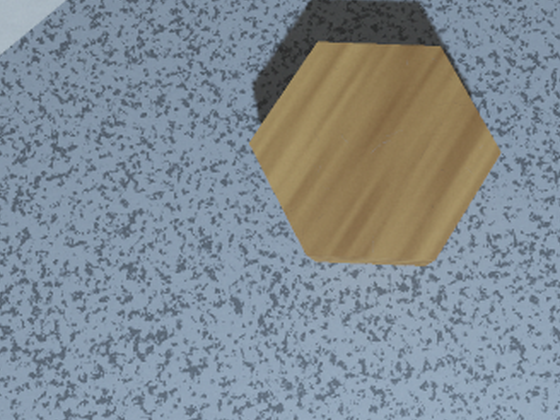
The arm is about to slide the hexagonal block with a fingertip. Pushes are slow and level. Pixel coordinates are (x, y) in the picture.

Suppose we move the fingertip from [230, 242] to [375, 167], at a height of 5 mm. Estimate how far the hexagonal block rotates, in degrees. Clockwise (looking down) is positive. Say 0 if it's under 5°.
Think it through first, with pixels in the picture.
In the picture, it goes mostly right.
The center of mass is at [374, 160]. Projected to the push's height, it's at [374, 167].
The push's line passes through the center of mass.
Pushing right, through the center of mass, slides it with almost no turn.
Answer: 0
